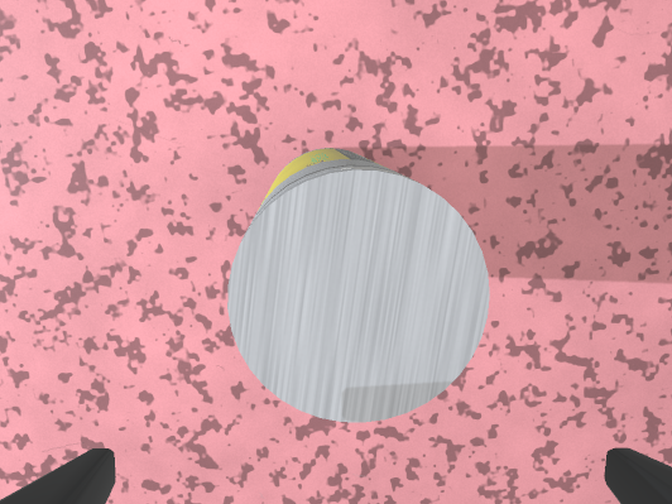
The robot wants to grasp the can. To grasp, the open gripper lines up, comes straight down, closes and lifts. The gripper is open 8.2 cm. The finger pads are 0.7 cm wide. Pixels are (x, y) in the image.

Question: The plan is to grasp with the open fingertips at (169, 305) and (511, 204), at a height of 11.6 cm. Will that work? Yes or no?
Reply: Yes
